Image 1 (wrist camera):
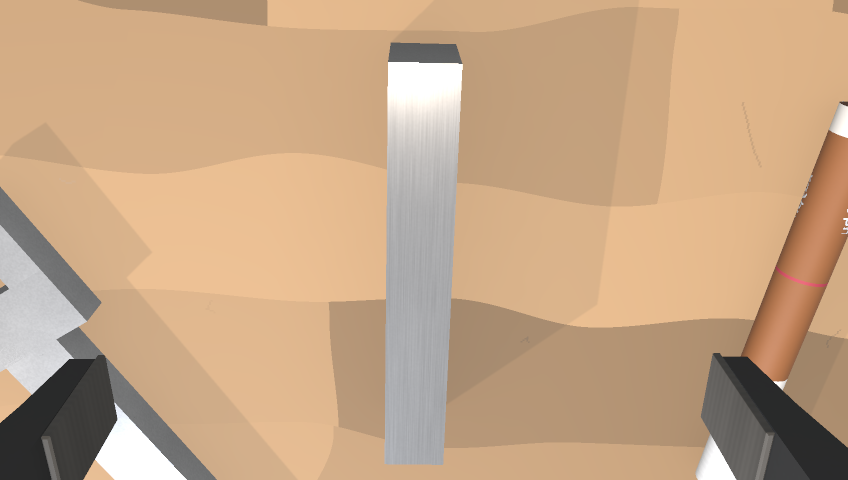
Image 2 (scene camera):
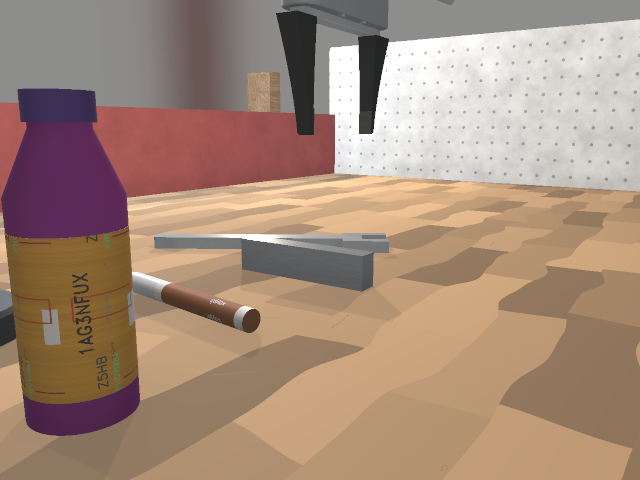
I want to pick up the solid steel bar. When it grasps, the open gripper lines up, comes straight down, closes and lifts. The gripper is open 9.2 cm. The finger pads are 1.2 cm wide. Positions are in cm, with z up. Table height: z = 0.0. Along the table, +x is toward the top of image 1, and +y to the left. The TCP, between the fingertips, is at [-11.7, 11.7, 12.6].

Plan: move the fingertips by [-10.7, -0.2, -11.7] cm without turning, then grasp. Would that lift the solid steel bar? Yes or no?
No

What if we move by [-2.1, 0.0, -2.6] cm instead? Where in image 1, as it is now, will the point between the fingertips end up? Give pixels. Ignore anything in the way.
[411, 399]

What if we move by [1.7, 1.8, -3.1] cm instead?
[311, 210]

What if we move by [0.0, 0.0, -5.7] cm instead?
[411, 238]

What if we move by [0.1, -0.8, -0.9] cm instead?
[461, 351]

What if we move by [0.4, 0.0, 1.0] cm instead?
[410, 402]

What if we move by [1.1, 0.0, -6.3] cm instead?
[410, 183]

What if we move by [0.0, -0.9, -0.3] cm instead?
[465, 374]
